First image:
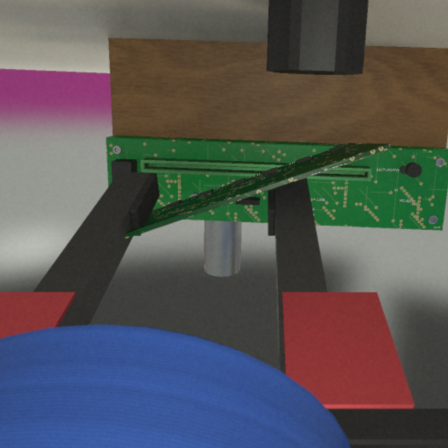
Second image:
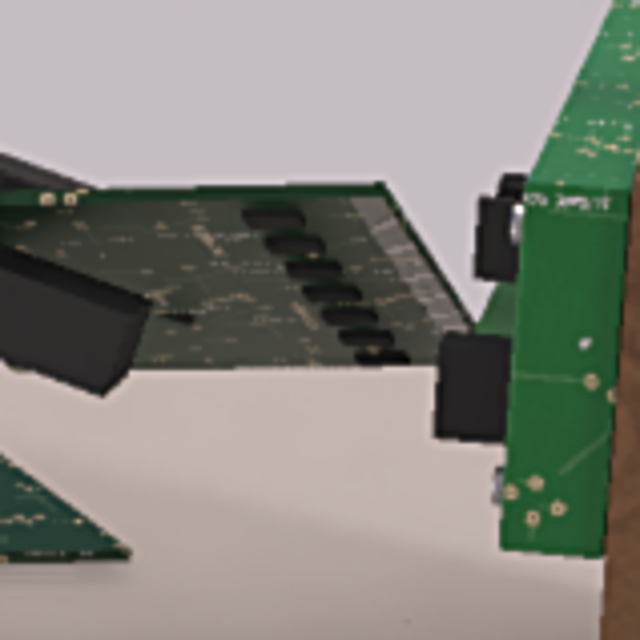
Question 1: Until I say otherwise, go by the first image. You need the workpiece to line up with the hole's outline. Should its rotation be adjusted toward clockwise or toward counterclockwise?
It should be adjusted toward clockwise.
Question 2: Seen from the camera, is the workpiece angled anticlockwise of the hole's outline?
Yes
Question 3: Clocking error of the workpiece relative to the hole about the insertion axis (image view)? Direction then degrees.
CCW 21 deg
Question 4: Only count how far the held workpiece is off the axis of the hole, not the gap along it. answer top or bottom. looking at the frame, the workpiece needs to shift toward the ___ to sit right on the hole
top
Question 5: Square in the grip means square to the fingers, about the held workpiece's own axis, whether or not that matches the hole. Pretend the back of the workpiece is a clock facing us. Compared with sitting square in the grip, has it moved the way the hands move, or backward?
It has moved backward, 19°.
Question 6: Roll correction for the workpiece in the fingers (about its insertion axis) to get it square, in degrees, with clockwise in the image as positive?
19°
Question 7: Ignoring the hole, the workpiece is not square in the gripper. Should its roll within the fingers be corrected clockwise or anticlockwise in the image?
Clockwise
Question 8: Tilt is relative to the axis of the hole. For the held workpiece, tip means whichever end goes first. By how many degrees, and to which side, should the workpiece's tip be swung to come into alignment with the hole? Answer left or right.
2 degrees, right
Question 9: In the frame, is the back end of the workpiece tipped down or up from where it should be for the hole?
up
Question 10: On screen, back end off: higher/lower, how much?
Higher, 6°
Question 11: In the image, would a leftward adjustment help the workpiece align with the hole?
No
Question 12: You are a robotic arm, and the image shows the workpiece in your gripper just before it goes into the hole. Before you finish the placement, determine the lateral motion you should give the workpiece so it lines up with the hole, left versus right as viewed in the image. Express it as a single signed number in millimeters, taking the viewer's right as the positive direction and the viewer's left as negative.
+5.4 mm
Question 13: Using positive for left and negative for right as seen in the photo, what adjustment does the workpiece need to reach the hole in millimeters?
-5.4 mm
